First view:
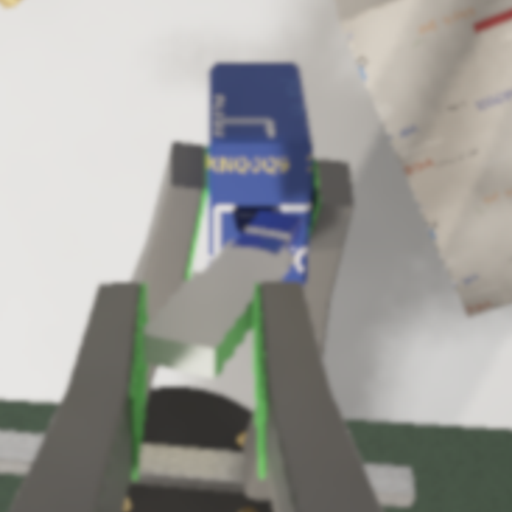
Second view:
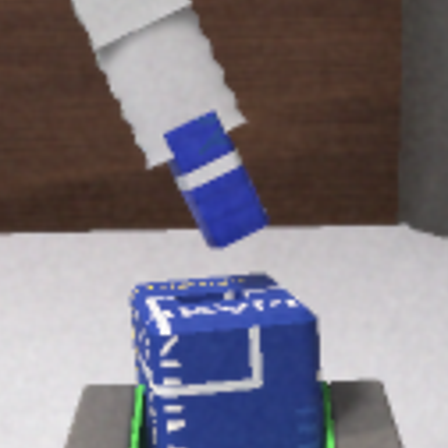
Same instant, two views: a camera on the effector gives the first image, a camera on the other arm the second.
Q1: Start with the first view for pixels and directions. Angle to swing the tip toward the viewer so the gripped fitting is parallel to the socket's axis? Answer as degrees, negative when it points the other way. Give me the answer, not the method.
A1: 5

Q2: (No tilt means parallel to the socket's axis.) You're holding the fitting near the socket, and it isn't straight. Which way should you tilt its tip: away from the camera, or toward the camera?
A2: toward
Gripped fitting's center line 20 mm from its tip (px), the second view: [170, 87]
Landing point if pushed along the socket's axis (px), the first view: [280, 207]
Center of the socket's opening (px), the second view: [213, 297]
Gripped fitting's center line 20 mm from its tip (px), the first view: [244, 272]
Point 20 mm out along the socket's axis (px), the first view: [260, 273]

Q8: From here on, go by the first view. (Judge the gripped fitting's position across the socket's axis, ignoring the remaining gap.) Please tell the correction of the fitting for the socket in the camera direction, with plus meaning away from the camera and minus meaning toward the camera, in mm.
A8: +2.1 mm

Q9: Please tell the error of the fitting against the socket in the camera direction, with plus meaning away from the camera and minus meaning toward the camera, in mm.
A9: -2.1 mm
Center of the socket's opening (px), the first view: [256, 219]

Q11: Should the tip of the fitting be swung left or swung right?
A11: It should be swung left.
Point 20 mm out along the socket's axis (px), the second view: [201, 132]
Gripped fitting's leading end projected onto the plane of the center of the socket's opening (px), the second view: [245, 290]
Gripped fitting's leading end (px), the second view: [241, 236]
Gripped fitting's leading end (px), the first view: [282, 224]

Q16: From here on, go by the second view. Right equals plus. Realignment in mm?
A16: -4.0 mm
